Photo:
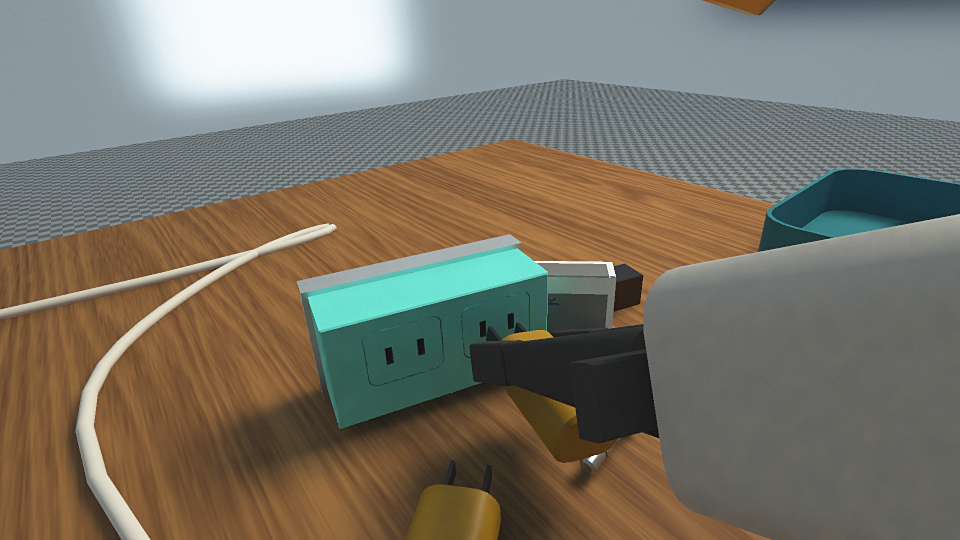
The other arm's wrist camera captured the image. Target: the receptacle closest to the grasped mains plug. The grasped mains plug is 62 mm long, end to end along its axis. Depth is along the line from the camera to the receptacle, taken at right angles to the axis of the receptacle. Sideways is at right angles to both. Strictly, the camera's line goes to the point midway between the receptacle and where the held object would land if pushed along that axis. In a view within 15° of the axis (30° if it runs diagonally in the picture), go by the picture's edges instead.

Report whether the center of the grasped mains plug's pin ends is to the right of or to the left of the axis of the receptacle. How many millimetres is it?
right, 0.1 mm
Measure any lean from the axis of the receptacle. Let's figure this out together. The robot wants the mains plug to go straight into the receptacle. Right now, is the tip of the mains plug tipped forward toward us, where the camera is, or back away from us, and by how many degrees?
Forward toward us, 2.8 degrees.
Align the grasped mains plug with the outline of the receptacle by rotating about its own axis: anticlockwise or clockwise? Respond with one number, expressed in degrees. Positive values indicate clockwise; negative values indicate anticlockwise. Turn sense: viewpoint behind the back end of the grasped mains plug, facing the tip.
-9.5
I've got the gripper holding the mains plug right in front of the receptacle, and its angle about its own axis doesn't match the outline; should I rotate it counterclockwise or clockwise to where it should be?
Rotate it 9.5° counterclockwise.
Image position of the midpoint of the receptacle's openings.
(497, 325)
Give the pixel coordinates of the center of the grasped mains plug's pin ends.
(502, 330)
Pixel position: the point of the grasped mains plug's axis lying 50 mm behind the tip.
(571, 412)
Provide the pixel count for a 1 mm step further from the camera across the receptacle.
1.9
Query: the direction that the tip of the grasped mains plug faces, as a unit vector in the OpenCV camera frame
[-0.42, -0.45, 0.79]
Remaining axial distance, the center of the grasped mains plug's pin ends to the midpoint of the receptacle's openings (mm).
4.8 mm
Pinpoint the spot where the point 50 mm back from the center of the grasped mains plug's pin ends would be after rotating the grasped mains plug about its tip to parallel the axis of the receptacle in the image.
(571, 405)
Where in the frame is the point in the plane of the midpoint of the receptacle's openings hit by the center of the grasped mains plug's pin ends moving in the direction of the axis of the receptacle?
(497, 324)
